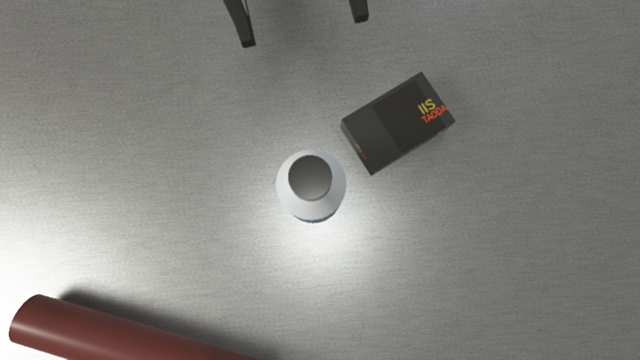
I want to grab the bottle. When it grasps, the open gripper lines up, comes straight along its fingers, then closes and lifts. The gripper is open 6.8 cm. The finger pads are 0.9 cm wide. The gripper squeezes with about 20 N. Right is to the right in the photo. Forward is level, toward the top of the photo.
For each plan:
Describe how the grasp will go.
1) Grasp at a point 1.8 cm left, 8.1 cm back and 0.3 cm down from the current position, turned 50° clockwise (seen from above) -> A finger hits the bottle on the way in.
